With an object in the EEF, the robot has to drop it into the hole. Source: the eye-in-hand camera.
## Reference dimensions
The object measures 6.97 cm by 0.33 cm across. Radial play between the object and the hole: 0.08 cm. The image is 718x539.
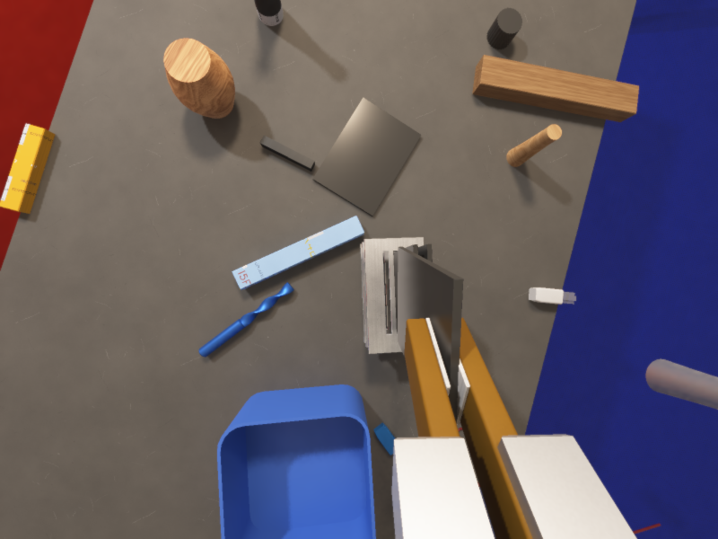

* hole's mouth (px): (387, 292)
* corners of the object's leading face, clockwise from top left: (397, 246), (402, 246), (402, 341), (397, 341)
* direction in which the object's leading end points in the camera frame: [-0.06, -0.19, 0.98]
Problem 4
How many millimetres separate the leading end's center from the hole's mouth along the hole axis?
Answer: Can't tell exactly when looking along the axis: about 38 to 63 mm. A look from the side would settle it.
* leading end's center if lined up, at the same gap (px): (398, 296)
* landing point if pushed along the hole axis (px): (389, 292)
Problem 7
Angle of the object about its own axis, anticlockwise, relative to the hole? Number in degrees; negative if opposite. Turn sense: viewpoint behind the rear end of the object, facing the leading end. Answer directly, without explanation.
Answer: 0
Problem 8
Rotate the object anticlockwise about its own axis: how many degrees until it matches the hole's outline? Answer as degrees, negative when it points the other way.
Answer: 0
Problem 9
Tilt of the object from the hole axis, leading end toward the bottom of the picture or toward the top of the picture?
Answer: up
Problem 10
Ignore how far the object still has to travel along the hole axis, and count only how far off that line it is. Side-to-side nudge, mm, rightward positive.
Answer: -1 mm
